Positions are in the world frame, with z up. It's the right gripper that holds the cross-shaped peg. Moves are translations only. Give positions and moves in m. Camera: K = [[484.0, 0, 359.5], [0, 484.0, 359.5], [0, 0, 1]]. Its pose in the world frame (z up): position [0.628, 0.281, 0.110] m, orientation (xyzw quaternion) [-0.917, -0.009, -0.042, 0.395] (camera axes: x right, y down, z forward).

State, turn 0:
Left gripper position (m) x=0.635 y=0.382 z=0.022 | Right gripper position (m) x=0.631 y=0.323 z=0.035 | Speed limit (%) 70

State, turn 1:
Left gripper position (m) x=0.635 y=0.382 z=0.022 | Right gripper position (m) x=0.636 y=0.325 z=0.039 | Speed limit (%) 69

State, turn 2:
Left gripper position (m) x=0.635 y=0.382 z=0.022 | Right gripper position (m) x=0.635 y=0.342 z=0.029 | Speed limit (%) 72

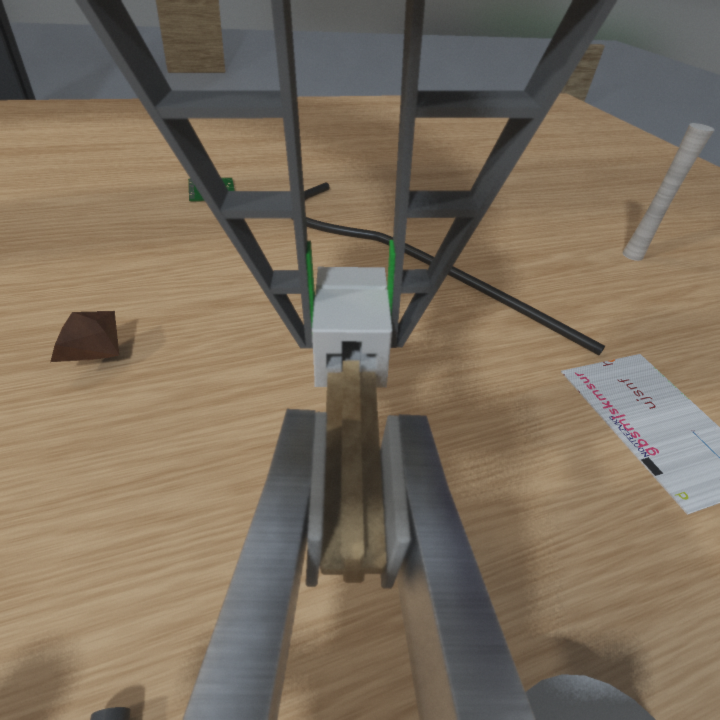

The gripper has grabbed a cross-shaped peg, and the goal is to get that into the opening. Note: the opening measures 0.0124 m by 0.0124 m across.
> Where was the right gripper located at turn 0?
x=0.631 y=0.323 z=0.035

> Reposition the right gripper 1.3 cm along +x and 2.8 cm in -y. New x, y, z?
x=0.648 y=0.314 z=0.029

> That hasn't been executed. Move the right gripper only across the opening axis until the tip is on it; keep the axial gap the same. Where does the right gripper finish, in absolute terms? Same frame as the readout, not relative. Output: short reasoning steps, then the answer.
Now at x=0.635 y=0.342 z=0.029
Move by x=0.000 y=0.000 z=0.002
x: 0.635 + 0.000 = 0.635
y: 0.342 + 0.000 = 0.342
z: 0.029 + 0.002 = 0.031
Final answer: x=0.635 y=0.342 z=0.031
